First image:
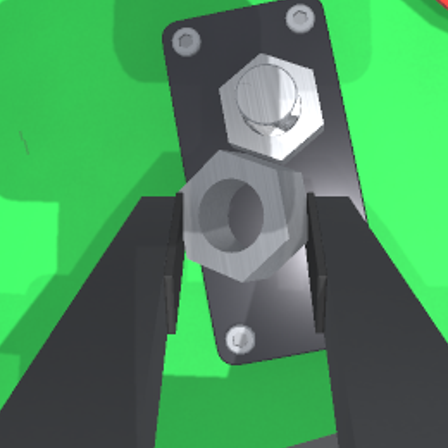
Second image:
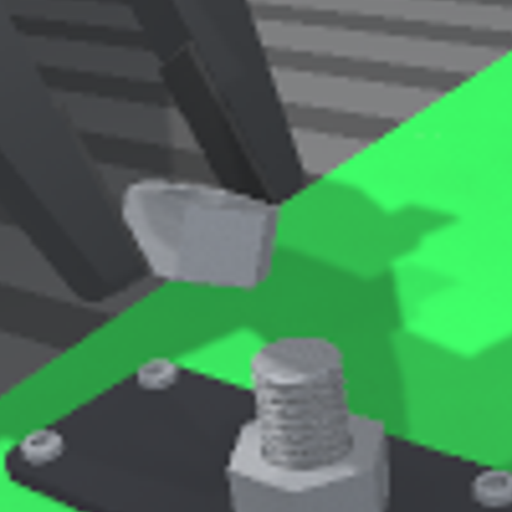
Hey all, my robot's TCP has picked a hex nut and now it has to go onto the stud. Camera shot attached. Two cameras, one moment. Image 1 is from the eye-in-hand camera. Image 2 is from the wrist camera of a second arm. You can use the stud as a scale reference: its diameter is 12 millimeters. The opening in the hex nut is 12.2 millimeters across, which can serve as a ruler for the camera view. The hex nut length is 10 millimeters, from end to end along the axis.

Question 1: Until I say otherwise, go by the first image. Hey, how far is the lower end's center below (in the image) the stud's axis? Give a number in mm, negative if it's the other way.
22.5

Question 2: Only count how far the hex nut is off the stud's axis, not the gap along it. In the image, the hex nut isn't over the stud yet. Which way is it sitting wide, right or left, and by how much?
Left, 0.9 mm

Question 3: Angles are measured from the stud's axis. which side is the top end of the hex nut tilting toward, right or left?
left
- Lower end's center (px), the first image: [258, 215]
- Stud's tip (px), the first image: [266, 94]
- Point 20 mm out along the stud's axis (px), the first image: [256, 71]
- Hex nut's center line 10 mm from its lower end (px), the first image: [231, 215]
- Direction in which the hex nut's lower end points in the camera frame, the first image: [0.43, 0.13, 0.89]
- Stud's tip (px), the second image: [295, 357]
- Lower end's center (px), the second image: [193, 269]
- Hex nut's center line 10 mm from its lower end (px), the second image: [205, 198]
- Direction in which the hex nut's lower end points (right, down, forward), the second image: [-0.18, 0.97, 0.13]
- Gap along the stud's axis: 5.3 mm
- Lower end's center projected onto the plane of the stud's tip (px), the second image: [198, 304]
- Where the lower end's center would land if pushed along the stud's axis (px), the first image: [260, 216]
